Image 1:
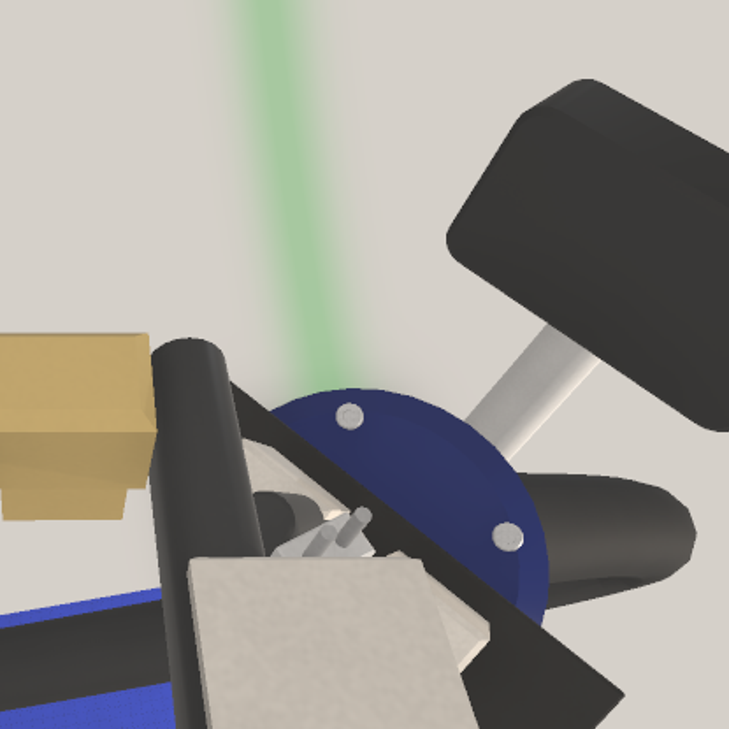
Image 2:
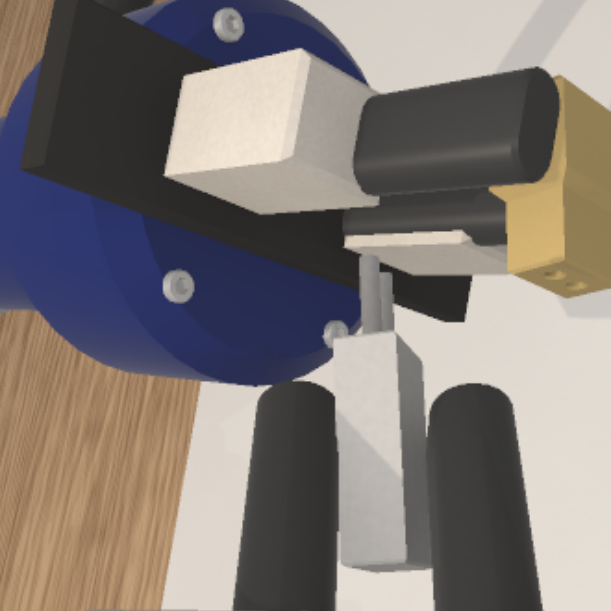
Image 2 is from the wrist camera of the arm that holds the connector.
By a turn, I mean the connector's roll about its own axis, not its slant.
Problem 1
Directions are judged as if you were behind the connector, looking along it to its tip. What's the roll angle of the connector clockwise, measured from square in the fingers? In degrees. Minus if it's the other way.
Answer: -17

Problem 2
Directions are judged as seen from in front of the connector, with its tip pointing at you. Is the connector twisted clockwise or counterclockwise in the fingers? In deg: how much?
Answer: clockwise, 17°

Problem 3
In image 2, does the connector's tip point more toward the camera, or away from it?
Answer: away

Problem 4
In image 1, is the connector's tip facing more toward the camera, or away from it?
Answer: toward

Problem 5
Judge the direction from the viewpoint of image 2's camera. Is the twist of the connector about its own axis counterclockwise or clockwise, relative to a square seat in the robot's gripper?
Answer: counterclockwise
